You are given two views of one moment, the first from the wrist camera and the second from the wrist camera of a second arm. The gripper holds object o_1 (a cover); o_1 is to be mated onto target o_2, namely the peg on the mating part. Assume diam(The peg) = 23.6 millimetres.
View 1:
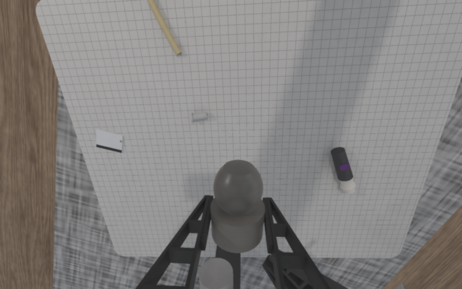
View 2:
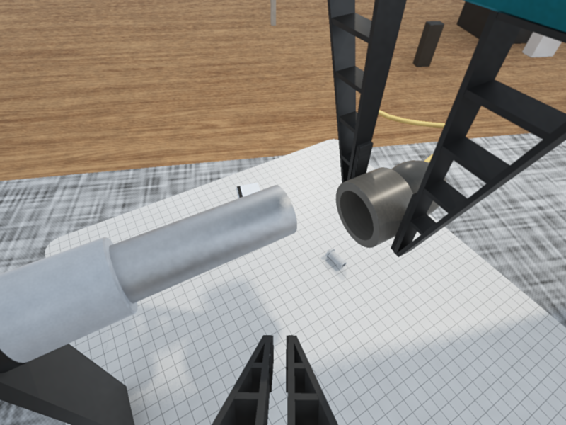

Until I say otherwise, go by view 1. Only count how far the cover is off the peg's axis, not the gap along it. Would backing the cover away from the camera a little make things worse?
Yes
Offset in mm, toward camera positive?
-5.3 mm
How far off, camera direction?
5.3 mm too far from the camera.
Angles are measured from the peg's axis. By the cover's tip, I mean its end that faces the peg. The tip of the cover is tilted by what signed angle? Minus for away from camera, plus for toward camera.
-3°
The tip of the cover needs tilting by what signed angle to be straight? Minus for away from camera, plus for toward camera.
+3°
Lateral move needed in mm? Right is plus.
-15.0 mm
